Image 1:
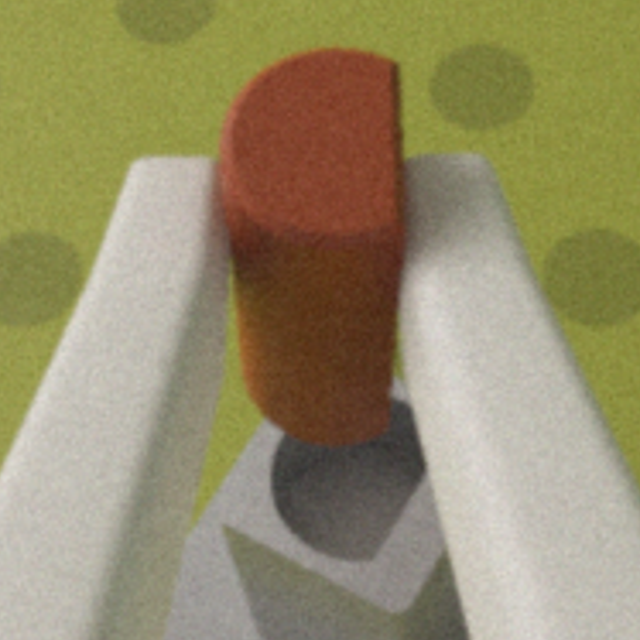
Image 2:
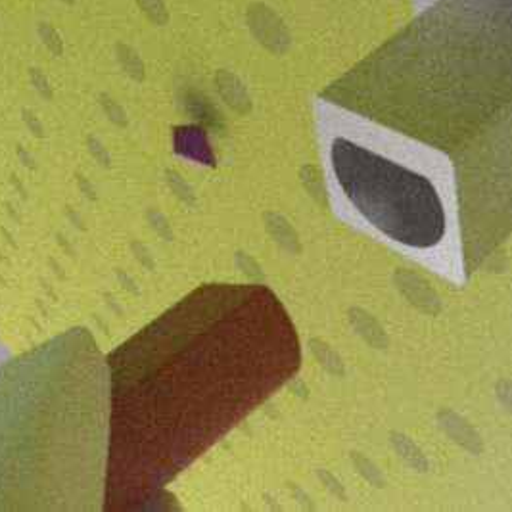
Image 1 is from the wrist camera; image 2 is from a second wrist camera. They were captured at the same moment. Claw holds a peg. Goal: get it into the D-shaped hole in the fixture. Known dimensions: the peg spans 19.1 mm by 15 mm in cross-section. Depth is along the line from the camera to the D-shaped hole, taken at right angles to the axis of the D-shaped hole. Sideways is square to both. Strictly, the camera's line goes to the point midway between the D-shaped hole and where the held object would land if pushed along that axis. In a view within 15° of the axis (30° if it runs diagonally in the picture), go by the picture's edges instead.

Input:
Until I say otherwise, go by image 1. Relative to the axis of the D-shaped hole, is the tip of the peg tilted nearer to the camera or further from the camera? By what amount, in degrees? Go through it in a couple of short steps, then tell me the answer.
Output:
If it were straight, the peg would be seen about 27° from end-on
It's seen about 24° from end-on
Its back end leans 27 - 24 = 3° nearer to the camera, so its tip points further from the camera
Answer: Further, 3 degrees

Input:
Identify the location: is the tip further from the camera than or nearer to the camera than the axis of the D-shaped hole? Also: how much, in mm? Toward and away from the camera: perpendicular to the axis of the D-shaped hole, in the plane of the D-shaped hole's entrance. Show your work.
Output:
Image 1: tip at (333, 362), D-shaped hole at (360, 474)
Image 2: tip at (254, 314), D-shaped hole at (385, 188)
Let g be the gap along the axis, d the offset away from image 1's camera, and s the offset to the right in image 1
s ≈ -1.1 mm
In image 1 it looks 11.7 mm out along the axis: 0.39 g + 0.92 d + 0.01 s = 11.7
In image 2 it looks 25.2 mm out along the axis: 0.85 g + 0.51 d - 0.14 s = 25.2
Solving: g = 29.3 mm, d = 0.3 mm
Answer: Further, 0.3 mm

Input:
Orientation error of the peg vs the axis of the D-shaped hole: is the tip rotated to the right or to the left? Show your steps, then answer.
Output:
Tip at (333, 362)
30 mm back along its center line: (335, 225)
If it were straight, that would be at (309, 212)
The difference has a component of 23.4 px to the right
At about 11.35 px/mm, that's 23.4 / 11.35 = 2.1 mm
Its back end leans asin(2.1 / 30) = 4° that way, so its tip points to the left
Answer: Left

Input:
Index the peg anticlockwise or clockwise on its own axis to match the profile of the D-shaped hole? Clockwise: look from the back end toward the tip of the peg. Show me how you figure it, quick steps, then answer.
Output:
Across its tip, its midline runs from (270, 363) to (397, 362)
Matched to the D-shaped hole, that would run from (279, 333) to (389, 392)
So it's rolled about 31° anticlockwise
Answer: Clockwise

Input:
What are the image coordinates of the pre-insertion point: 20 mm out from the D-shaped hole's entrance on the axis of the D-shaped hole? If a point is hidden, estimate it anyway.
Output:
(350, 402)

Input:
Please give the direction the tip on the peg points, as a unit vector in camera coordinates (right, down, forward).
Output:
[0.00, 0.42, 0.91]

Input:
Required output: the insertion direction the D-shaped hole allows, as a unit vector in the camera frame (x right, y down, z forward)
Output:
[0.08, 0.46, 0.88]

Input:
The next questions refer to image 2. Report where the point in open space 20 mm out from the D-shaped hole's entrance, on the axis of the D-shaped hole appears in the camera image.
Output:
(297, 267)

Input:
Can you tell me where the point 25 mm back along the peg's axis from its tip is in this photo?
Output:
(116, 423)

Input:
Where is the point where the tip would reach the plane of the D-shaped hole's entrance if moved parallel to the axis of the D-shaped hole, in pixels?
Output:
(389, 194)

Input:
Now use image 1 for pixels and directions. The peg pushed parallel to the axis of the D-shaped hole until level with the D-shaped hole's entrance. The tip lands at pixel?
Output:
(351, 474)

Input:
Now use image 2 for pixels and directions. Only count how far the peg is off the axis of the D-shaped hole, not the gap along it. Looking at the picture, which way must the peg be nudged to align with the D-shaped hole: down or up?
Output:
Up

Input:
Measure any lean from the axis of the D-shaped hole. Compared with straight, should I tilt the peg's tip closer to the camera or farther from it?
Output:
Closer to the camera.

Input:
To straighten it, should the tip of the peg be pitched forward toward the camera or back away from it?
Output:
The tip should be pitched forward toward the camera.
